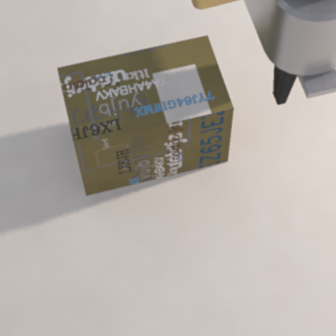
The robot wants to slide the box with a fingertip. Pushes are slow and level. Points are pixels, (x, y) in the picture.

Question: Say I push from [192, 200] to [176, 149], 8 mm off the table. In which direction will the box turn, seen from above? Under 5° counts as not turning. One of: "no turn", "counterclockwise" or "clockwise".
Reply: counterclockwise
